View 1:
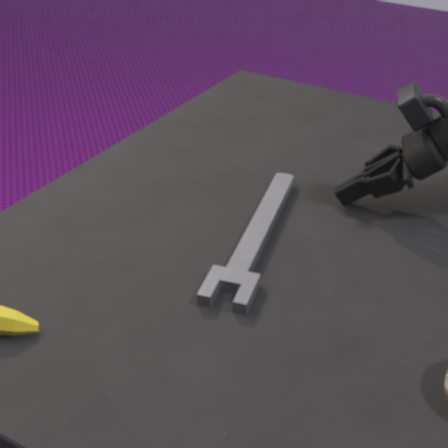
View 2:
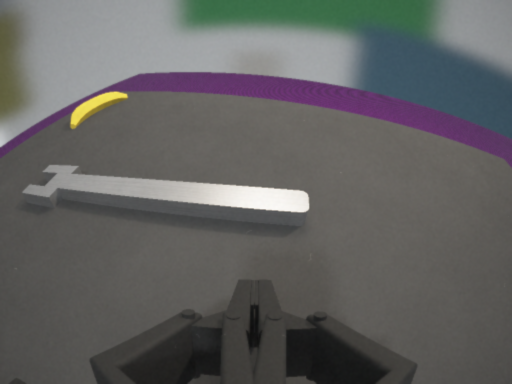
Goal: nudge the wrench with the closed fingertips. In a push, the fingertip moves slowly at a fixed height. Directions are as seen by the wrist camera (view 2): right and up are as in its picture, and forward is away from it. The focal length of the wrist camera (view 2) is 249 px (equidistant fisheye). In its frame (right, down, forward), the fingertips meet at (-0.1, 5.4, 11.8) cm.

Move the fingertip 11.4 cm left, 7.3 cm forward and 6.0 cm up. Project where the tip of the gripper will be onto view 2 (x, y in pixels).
(122, 184)

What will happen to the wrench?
It slides, and turns counterclockwise by about 5° (seen from above).

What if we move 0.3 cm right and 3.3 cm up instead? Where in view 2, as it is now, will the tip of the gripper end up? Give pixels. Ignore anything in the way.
(260, 235)
